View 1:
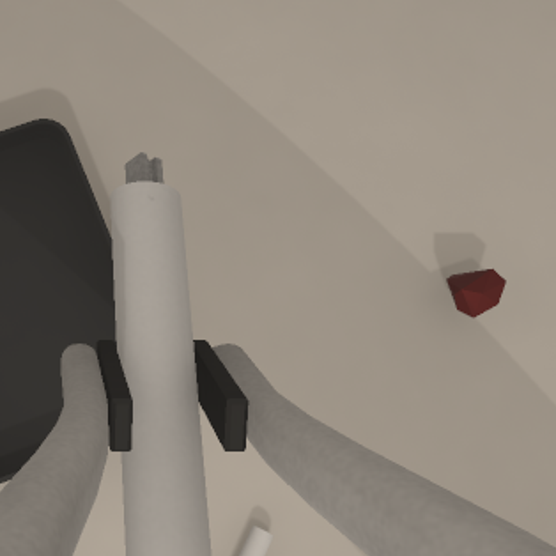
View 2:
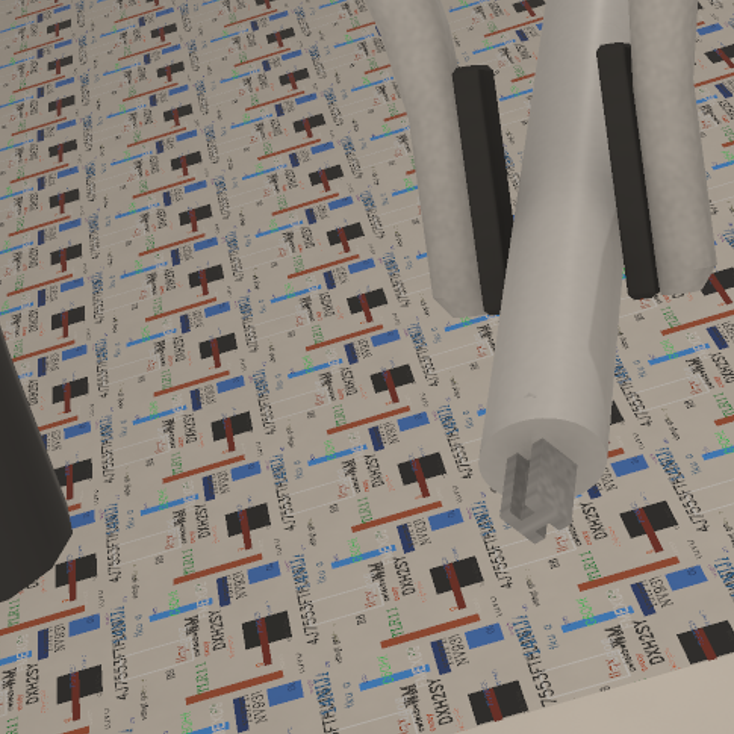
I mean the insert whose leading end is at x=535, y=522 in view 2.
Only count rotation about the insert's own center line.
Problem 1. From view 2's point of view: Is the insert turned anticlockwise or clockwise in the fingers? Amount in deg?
Anticlockwise, 31.1 degrees

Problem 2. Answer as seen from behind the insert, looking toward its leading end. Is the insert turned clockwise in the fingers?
Yes

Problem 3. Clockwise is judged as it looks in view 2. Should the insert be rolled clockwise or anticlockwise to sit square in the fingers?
Clockwise

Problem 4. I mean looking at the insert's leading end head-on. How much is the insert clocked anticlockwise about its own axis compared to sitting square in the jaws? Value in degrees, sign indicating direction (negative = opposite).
31.1
